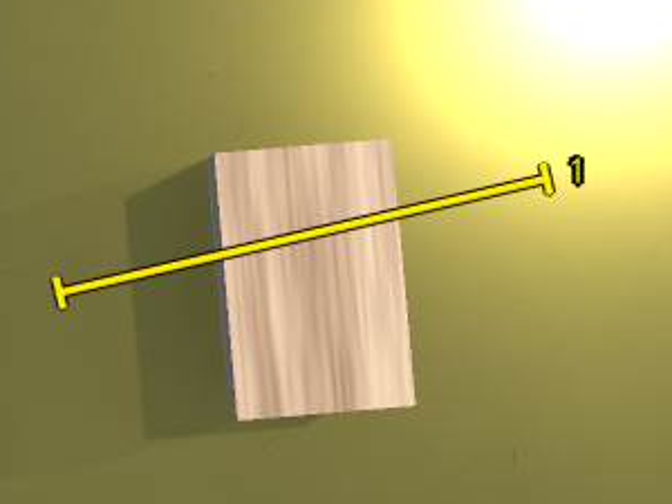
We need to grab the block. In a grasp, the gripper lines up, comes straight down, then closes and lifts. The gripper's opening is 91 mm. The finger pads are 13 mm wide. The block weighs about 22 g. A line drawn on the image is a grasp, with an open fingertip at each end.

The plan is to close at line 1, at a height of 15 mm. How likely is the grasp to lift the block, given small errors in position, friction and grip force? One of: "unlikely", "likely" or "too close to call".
likely
